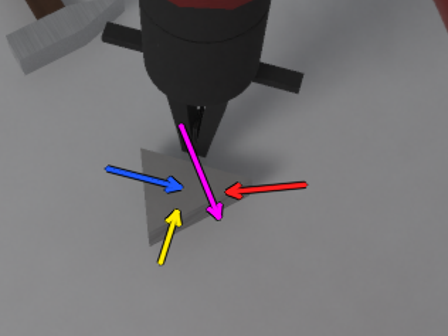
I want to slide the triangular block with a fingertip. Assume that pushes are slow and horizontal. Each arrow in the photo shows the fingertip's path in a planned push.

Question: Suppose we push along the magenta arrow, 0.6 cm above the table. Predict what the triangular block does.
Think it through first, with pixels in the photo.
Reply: The push goes from (181, 125) to (218, 217).
In the photo, it goes mostly down.
The center of mass is at (180, 194). Projected to the push's height, it's at (180, 199).
The push's line passes right of the center of mass.
Pushing down, right of the center of mass, turns it clockwise.
Answer: It slides, and turns clockwise by about 35° (seen from above).
